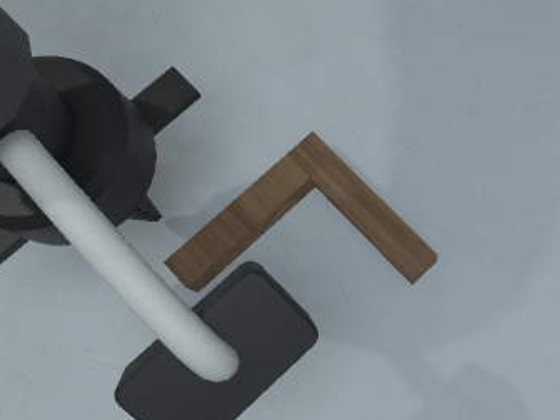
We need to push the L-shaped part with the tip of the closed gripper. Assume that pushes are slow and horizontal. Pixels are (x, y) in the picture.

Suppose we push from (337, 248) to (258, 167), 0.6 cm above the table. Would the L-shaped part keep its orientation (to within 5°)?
Yes.
